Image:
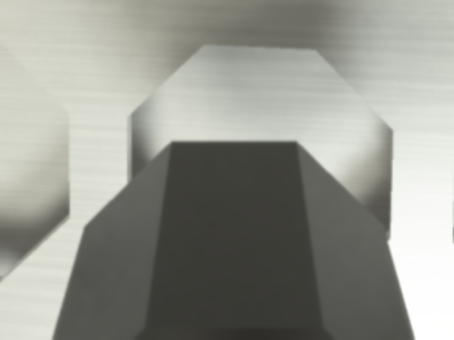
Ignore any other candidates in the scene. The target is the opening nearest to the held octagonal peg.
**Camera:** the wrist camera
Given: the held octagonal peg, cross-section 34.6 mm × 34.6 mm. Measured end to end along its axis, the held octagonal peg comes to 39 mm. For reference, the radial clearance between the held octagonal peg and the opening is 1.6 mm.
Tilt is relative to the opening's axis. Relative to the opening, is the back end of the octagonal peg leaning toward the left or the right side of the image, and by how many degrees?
Toward the right side, 6 degrees
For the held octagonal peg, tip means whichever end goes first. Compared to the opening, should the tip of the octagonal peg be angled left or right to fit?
Right.
